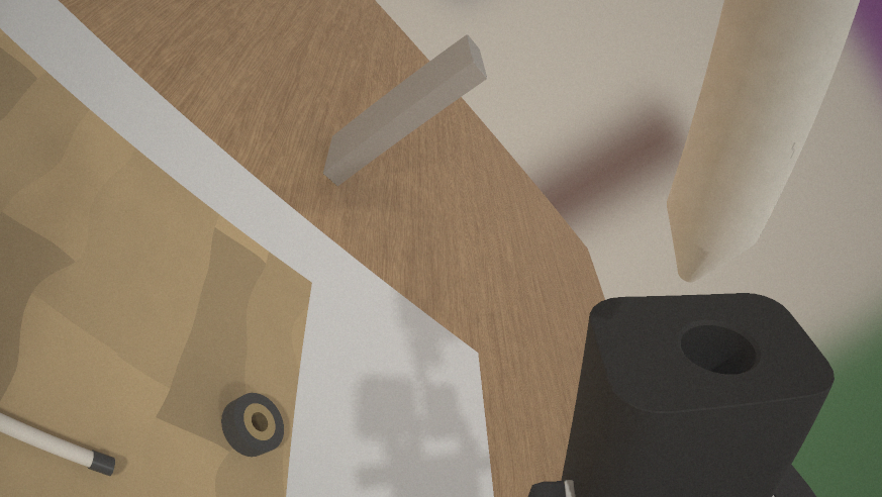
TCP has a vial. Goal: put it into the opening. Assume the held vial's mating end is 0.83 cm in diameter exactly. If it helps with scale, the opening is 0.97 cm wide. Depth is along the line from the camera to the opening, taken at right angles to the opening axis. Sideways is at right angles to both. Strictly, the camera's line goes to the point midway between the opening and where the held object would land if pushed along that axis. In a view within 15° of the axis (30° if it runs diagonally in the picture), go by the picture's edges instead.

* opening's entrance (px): [719, 345]
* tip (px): [688, 273]
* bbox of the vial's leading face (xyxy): [677, 264, 698, 282]
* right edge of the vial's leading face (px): [698, 277]
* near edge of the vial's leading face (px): [685, 281]
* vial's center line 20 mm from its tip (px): [765, 79]
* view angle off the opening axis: 55.5 degrees
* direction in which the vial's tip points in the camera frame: [0.01, 0.70, 0.72]
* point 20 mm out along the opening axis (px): [760, 188]
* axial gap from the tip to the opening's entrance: 14 mm
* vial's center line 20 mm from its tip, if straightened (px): [723, 47]
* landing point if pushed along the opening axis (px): [658, 392]
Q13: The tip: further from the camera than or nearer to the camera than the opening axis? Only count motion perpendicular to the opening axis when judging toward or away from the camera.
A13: nearer
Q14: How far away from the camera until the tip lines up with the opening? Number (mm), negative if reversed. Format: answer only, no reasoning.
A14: 11
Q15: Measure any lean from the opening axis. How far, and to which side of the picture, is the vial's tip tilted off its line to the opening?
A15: 10.2° to the left
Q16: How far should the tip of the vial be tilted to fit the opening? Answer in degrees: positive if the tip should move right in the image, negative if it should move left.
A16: +10.2°
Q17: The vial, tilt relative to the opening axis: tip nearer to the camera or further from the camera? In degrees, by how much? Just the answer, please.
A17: further, 17.7 degrees
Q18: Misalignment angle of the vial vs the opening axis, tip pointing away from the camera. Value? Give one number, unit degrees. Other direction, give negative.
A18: 17.7
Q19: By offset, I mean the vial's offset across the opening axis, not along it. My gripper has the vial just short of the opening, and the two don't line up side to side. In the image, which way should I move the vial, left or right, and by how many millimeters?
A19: Right, 5 mm
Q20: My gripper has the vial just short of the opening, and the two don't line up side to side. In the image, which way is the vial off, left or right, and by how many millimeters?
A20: Left, 5 mm
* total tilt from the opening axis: 20.3 degrees
